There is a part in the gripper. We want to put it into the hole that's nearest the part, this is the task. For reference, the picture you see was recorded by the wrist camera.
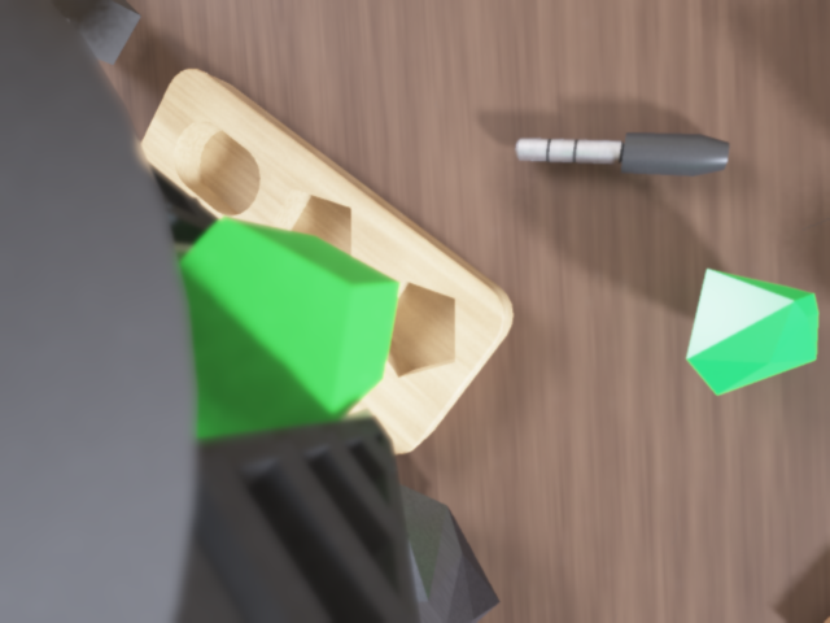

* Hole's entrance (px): (413, 328)
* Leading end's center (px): (326, 318)
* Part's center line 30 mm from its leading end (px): (263, 335)
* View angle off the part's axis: 17 deg
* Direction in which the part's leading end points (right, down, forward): [0.14, -0.06, 0.99]
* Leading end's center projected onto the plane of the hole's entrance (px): (434, 298)
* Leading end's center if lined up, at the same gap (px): (297, 365)

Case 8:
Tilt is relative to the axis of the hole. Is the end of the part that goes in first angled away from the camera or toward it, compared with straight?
away

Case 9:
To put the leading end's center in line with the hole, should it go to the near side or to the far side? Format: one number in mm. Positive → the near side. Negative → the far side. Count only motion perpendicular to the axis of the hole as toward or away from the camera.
-9

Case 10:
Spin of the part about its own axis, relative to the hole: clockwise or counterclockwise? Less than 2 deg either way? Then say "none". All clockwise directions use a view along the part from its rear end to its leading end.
Clockwise

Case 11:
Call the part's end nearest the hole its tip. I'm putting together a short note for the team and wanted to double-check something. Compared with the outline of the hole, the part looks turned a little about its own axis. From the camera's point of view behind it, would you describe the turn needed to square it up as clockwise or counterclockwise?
Counterclockwise

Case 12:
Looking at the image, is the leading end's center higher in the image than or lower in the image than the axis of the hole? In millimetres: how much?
Higher, 8 mm

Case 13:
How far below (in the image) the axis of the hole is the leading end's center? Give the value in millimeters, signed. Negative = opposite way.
-8
